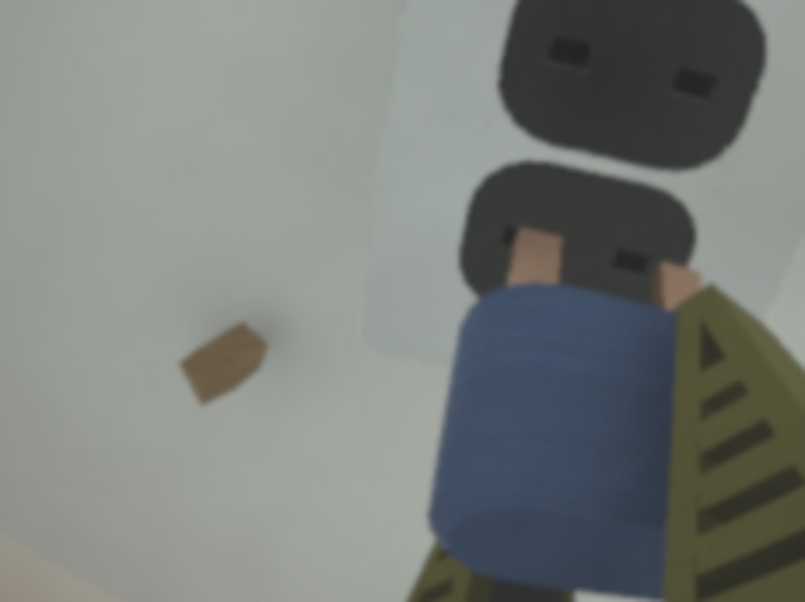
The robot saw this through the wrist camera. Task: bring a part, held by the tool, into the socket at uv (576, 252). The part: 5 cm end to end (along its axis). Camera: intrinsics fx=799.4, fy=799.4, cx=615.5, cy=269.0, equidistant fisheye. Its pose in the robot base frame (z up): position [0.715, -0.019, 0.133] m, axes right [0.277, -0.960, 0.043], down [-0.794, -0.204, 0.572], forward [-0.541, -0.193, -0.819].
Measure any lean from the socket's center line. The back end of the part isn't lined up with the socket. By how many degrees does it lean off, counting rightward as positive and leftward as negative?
-2°

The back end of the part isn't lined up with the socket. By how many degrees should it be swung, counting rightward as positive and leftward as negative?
+2°

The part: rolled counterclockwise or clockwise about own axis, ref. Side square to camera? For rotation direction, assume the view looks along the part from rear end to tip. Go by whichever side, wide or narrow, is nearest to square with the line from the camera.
Clockwise

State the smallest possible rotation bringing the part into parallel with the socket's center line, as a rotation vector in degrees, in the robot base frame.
[0, 8, 0]

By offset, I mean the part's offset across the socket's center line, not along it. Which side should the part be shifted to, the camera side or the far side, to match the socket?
The far side, 17 mm.

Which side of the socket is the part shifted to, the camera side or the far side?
The camera side, 17 mm.

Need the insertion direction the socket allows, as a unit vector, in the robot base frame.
[0.00, 0.00, -1.00]

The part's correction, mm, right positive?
-5 mm

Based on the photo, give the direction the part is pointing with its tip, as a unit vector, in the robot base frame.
[0.14, 0.00, -0.99]

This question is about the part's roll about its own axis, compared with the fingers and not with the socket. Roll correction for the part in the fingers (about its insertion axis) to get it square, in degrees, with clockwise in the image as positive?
26°

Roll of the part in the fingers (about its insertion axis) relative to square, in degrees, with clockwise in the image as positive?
-26°

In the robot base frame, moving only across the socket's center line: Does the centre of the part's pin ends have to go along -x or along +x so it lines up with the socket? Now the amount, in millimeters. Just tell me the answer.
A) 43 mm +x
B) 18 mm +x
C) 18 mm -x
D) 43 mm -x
C

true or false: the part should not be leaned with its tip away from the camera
false

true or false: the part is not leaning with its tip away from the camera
true
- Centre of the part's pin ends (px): (608, 257)
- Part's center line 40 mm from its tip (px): (606, 487)
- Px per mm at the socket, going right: 5.2
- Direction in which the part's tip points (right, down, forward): [0.00, -0.68, 0.73]
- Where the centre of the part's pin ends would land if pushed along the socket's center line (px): (602, 171)
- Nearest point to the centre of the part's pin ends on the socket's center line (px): (576, 345)
